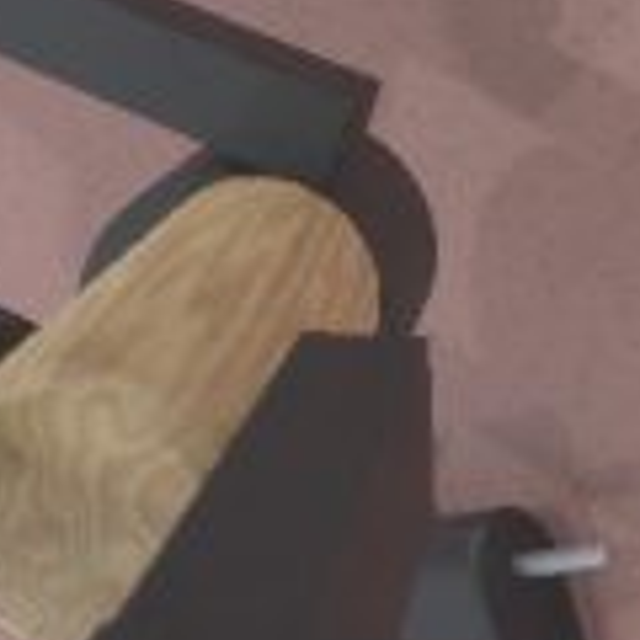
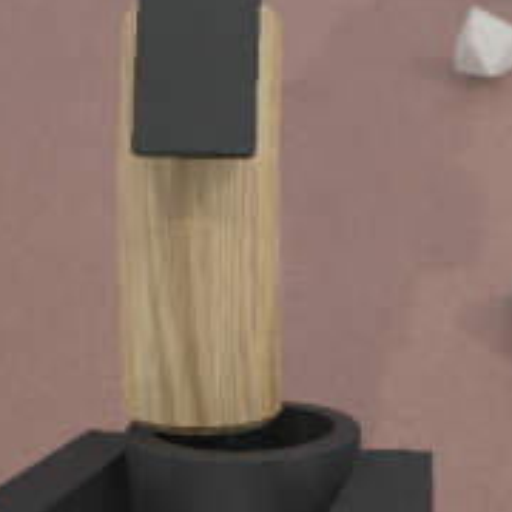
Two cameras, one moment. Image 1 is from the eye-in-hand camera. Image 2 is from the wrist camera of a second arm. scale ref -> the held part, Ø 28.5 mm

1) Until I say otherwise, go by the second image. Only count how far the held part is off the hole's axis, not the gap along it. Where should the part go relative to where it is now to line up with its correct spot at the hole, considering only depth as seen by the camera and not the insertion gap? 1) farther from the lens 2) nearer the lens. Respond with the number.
2
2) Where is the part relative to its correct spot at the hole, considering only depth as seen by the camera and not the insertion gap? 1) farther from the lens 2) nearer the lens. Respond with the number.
1
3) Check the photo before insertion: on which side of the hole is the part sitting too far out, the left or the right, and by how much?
The left, 6.8 mm
